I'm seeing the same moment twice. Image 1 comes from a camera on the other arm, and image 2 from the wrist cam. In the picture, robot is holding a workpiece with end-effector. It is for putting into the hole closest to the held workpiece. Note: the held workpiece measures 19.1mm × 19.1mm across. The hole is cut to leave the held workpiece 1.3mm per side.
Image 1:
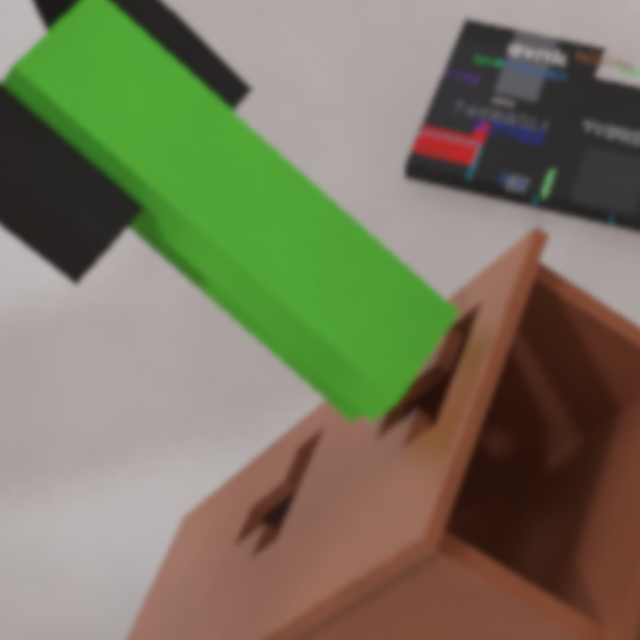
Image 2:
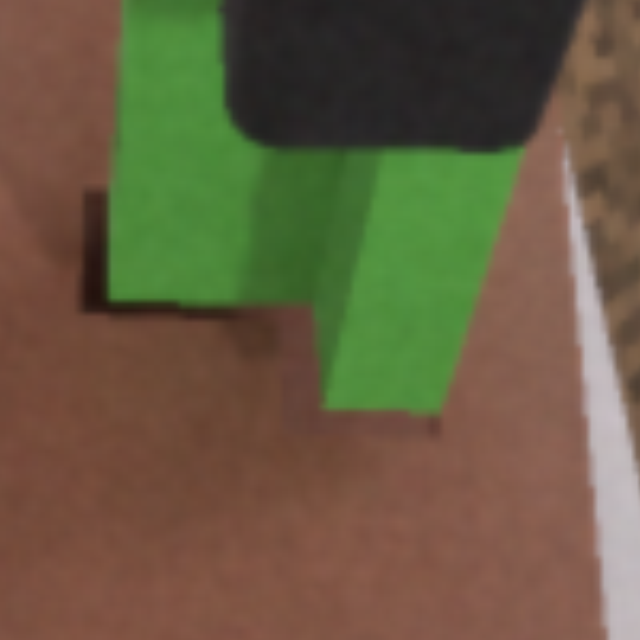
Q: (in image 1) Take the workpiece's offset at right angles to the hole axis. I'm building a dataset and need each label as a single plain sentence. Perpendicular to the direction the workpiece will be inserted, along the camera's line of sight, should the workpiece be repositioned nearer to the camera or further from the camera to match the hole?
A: It should be repositioned further from the camera.
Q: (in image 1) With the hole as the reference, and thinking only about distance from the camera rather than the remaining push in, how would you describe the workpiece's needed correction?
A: Further from the camera
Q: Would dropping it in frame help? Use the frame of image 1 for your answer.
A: No
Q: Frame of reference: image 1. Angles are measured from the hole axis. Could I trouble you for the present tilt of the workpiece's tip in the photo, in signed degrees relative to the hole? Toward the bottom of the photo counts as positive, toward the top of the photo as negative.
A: +9°
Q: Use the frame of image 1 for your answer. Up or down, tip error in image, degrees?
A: Down 9°
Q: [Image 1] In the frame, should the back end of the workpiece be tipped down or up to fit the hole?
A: down
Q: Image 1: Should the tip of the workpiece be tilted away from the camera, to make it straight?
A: Yes
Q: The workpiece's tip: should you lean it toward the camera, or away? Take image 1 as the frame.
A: away
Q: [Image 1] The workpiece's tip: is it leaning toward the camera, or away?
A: toward
